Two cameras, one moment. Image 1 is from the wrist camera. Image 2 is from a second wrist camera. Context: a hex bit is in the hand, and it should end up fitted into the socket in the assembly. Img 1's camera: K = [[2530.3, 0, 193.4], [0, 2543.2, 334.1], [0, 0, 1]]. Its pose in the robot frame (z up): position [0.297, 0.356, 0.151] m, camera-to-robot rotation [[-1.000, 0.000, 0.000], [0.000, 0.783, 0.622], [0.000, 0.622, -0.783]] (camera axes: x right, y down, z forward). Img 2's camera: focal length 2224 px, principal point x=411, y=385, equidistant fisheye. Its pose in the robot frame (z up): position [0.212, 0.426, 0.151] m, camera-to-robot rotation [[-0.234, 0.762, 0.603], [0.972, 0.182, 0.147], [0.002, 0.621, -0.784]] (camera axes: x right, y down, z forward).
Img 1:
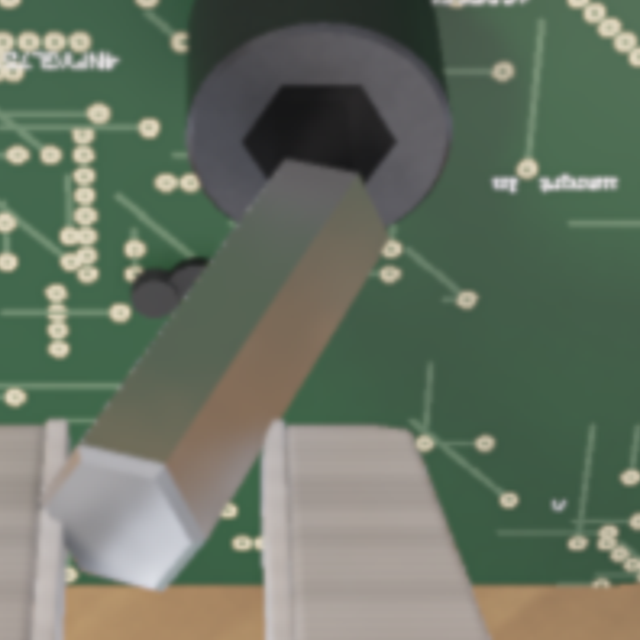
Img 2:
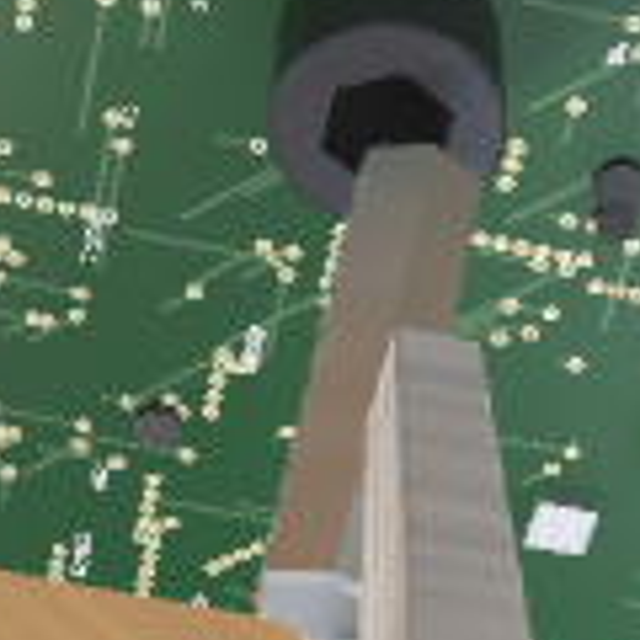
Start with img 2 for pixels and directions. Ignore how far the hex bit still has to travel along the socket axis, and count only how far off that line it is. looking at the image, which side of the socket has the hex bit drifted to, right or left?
right

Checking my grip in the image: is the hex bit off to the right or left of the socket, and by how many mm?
Right, 2 mm

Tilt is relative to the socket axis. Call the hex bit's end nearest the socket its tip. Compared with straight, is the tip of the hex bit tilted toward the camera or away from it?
The tip is tilted 19° toward the camera.

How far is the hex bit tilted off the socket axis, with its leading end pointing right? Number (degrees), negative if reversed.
+10

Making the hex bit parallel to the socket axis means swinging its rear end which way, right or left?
Right

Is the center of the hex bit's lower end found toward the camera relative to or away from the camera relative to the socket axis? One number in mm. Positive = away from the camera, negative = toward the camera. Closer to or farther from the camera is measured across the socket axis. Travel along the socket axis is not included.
+1

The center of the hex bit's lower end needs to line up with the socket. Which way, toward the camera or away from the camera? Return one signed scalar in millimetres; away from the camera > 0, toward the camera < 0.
-1

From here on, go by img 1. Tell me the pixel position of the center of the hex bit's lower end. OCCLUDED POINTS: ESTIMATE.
x=321, y=220

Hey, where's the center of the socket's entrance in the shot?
x=319, y=141

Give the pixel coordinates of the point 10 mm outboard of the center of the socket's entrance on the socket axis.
x=325, y=239

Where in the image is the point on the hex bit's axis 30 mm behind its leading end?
x=137, y=494

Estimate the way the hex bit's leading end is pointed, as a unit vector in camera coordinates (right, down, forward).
[0.35, -0.50, 0.79]

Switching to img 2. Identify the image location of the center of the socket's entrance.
x=387, y=131

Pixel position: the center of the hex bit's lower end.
x=419, y=177

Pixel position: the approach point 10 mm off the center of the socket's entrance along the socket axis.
x=386, y=213

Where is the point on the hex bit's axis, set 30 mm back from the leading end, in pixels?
x=330, y=572

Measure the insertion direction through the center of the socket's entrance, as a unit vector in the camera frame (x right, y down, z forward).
[0.00, -0.62, 0.78]

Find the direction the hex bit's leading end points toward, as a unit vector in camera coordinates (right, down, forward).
[0.18, -0.83, 0.53]

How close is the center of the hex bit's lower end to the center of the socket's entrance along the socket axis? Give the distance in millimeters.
5 mm

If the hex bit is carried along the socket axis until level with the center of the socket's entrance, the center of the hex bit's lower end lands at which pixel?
x=419, y=137

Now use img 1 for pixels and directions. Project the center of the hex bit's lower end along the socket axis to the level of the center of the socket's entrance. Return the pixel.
x=318, y=172

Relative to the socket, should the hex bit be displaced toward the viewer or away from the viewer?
Toward the viewer

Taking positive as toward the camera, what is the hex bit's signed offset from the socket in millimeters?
-2 mm
